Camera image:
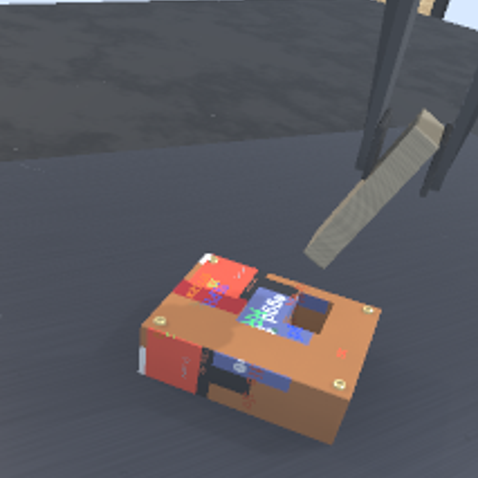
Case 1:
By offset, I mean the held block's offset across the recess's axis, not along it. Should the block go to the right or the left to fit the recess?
It should go to the right.

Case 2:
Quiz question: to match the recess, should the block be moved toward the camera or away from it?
Toward it

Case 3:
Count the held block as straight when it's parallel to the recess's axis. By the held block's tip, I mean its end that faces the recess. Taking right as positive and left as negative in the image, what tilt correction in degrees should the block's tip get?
24°

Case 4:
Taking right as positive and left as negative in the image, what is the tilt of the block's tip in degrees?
-24°

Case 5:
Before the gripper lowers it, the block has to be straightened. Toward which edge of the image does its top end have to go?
Left

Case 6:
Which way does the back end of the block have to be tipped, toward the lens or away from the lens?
Away from the lens
